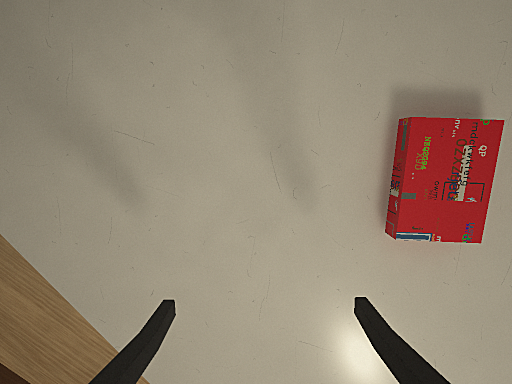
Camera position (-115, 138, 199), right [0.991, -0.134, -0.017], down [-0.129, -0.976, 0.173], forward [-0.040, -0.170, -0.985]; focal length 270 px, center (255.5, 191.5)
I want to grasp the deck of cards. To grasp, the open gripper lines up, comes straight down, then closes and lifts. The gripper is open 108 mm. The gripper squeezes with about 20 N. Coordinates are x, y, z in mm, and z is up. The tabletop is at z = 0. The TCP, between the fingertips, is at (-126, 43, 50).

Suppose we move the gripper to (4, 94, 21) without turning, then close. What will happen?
The fingers miss it, and close on air.

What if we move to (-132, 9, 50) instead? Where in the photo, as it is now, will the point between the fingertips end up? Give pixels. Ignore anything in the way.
(260, 356)

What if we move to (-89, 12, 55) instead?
(330, 350)
